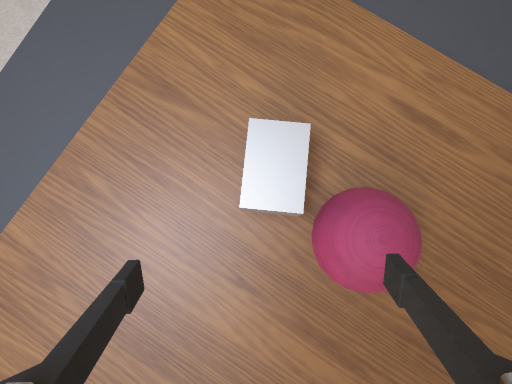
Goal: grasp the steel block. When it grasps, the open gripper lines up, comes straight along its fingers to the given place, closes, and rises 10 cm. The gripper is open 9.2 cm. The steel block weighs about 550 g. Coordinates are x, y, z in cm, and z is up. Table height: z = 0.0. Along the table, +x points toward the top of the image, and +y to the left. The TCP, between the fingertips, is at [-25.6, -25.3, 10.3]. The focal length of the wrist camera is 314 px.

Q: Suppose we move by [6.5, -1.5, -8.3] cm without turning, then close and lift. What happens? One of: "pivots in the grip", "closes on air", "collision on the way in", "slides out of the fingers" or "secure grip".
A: secure grip

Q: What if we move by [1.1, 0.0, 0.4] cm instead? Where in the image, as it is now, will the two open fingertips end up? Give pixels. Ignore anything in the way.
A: [140, 246] and [386, 239]

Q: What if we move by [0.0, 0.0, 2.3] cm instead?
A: [115, 284] and [412, 277]
